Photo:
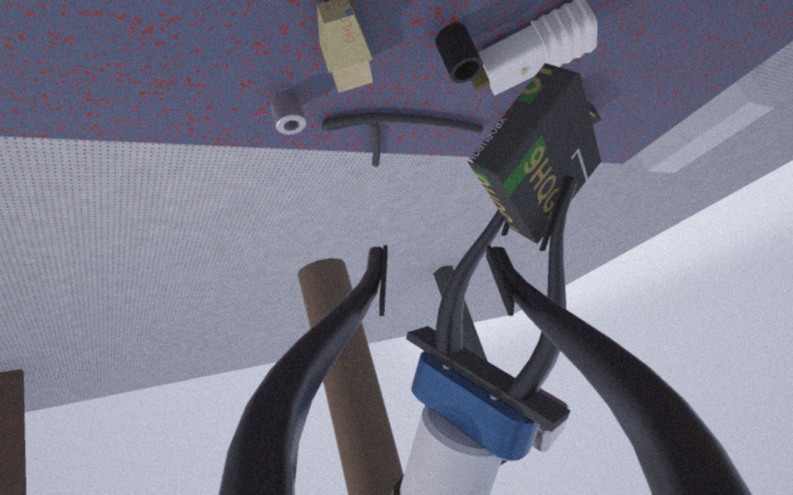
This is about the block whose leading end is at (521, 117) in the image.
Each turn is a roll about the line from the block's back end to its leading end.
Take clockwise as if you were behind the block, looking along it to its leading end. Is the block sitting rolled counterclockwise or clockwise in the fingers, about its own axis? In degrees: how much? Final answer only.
counterclockwise, 9°
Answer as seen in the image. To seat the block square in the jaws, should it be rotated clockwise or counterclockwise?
counterclockwise
